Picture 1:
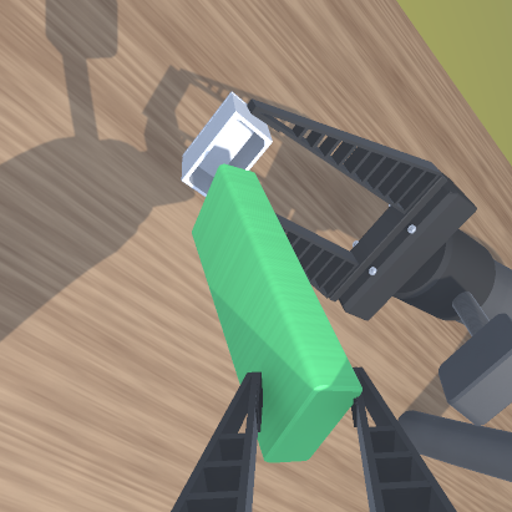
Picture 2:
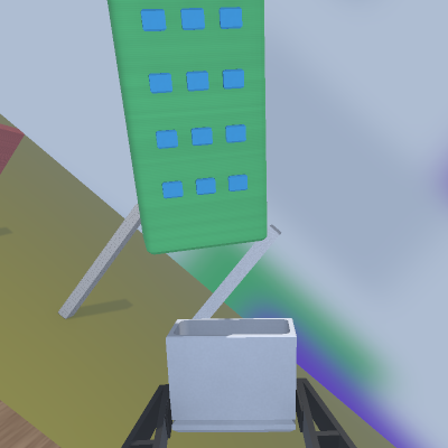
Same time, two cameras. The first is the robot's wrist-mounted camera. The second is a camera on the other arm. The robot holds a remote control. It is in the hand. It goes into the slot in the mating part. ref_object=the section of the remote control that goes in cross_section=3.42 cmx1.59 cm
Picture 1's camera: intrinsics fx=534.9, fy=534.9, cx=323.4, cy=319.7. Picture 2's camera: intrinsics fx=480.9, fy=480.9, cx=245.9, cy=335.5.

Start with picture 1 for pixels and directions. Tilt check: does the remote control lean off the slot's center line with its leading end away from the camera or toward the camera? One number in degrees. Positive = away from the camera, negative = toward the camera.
-10
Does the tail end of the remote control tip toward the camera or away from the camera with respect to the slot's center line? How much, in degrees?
away, 10°
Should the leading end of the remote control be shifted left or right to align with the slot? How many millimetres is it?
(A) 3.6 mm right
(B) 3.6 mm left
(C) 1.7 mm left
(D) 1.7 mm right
A
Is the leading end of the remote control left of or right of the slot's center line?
left
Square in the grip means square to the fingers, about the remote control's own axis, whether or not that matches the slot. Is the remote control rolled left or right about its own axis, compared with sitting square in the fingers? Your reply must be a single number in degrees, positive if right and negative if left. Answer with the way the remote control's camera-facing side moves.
30
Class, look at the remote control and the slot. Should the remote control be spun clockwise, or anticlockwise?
clockwise
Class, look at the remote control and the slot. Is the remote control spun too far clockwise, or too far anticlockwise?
anticlockwise
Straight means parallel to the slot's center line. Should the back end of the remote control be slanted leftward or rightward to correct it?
It should be slanted leftward.
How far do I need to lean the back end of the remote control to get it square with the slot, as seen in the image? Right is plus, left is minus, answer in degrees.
-10°
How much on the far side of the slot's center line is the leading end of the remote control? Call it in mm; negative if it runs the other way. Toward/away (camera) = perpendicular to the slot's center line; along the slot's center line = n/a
6.6
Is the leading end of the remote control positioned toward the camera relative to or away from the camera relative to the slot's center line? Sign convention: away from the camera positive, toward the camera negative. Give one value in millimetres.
6.6
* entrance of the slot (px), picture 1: (226, 161)
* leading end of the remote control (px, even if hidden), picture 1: (222, 203)
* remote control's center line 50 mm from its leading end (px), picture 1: (256, 287)
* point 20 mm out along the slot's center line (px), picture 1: (229, 180)
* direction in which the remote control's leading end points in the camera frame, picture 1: [-0.35, -0.70, 0.62]
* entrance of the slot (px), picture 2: (232, 326)
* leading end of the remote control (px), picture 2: (204, 239)
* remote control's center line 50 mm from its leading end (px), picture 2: (187, 36)
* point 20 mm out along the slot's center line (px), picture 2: (230, 262)
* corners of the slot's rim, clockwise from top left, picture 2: (180, 320), (287, 318), (290, 334), (171, 335)
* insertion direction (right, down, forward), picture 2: [0.02, 0.95, 0.30]
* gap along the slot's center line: 27.0 mm
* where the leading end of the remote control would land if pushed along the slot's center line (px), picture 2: (208, 328)
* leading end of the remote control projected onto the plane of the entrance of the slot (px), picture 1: (220, 176)
